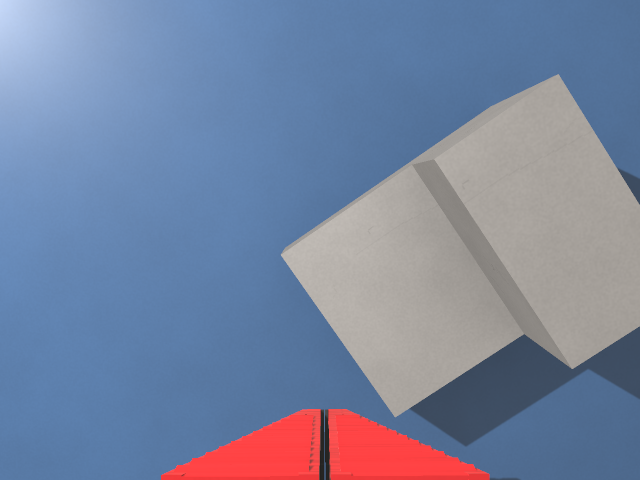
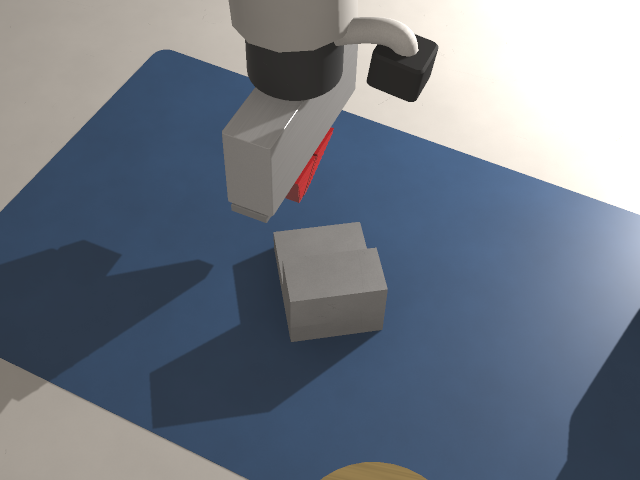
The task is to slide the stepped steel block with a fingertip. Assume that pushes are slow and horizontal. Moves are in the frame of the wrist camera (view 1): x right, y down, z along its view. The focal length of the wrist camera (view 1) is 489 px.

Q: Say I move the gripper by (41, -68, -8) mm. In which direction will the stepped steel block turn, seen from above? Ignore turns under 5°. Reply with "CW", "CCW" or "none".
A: CW
